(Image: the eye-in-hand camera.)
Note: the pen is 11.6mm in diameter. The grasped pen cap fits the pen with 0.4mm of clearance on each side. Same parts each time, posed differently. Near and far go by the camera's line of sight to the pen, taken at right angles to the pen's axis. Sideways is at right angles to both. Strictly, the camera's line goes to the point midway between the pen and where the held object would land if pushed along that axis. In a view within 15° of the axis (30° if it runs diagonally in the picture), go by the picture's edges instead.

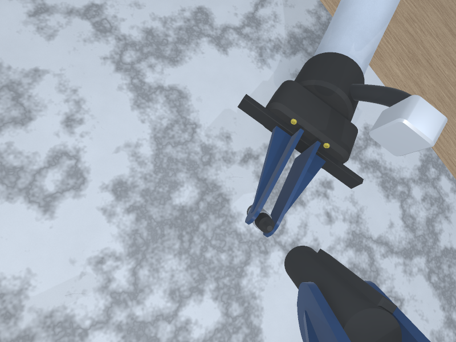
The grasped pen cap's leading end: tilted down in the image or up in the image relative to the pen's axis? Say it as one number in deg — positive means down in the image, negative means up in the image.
0
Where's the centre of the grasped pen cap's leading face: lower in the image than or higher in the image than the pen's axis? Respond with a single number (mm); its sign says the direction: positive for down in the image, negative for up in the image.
0.0
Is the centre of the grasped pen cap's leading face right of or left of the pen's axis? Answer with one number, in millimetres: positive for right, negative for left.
0.0
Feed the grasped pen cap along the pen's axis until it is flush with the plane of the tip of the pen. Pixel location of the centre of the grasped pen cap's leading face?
(269, 228)

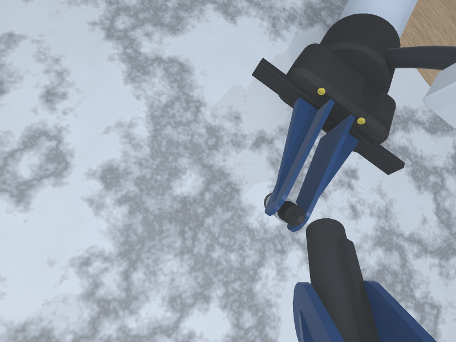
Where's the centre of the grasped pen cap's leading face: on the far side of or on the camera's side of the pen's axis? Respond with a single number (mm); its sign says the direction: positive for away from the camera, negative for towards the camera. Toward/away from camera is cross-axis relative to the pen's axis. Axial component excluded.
1.5
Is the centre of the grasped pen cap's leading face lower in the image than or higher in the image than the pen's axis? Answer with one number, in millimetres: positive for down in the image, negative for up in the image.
-1.0
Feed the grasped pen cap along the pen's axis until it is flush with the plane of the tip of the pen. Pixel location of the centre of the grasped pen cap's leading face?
(304, 219)

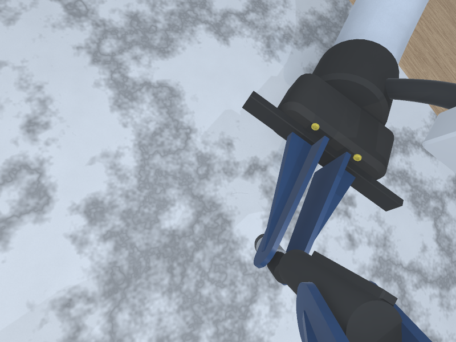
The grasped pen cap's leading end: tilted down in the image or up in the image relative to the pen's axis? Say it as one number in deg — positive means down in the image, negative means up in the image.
3
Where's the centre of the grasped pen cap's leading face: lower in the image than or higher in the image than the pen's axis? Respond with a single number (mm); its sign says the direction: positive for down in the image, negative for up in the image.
-9.1
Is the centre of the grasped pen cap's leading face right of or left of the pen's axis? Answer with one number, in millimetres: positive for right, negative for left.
-0.3
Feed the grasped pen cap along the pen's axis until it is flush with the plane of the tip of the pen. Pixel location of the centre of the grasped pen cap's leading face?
(290, 260)

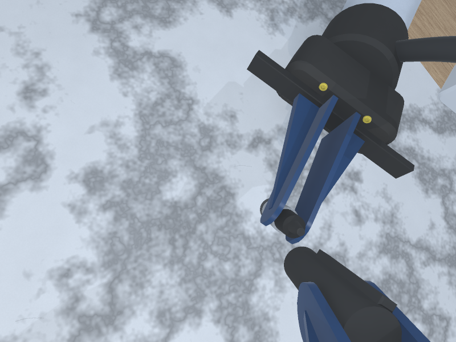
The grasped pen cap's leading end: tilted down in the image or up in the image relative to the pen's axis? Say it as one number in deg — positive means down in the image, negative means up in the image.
1
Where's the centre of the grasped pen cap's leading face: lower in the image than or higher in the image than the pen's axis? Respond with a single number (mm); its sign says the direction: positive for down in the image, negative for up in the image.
13.0
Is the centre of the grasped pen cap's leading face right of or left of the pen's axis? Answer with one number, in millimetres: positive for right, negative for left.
-0.2
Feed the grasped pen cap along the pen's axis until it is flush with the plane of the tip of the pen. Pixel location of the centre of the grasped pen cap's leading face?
(300, 263)

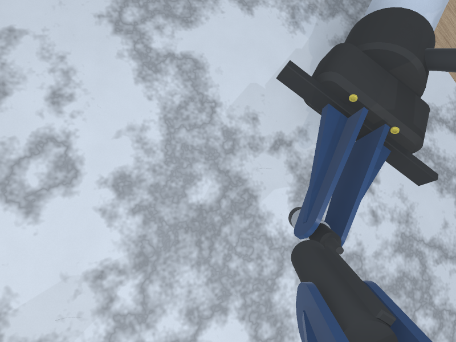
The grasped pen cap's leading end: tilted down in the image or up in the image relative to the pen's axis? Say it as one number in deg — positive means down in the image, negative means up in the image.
-2
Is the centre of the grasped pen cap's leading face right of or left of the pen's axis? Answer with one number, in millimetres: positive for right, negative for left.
-16.2
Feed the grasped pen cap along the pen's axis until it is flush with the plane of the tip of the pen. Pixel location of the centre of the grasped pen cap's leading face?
(303, 250)

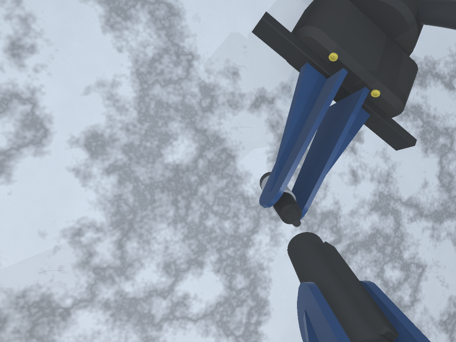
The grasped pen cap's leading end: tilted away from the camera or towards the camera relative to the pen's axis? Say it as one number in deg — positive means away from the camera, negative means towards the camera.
1
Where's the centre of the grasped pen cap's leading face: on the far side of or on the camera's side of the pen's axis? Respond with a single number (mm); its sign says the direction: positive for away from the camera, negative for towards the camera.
4.6
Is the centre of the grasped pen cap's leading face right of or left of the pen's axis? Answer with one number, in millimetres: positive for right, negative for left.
-2.6
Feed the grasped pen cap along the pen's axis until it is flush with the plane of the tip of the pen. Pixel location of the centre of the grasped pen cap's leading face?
(296, 234)

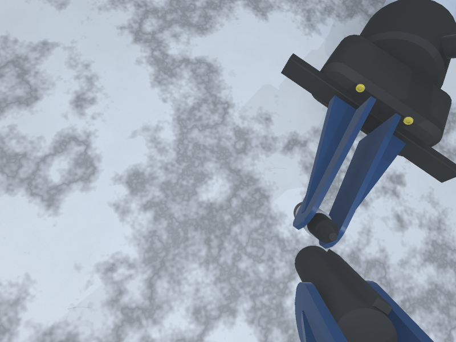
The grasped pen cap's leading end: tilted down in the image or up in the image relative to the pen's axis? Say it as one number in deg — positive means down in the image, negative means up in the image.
0
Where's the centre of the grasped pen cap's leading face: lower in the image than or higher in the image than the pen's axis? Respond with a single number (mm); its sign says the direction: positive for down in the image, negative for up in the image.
10.8
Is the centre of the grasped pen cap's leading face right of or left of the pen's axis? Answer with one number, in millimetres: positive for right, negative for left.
-8.5
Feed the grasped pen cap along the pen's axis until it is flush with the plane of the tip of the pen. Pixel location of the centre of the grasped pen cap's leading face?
(312, 262)

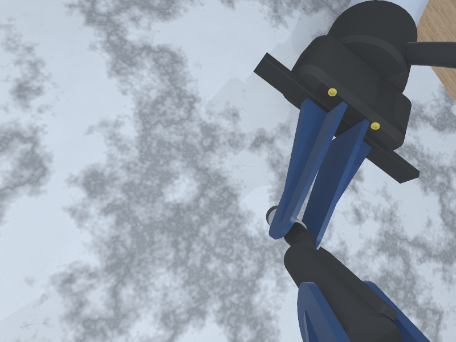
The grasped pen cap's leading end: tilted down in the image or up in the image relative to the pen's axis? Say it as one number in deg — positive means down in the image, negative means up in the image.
0
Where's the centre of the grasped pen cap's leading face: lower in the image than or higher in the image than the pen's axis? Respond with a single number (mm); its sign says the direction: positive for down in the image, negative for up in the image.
2.9
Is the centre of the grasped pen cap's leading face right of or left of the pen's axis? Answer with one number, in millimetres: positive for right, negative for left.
-5.2
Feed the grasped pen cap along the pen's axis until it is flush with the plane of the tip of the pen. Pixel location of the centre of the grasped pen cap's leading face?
(301, 258)
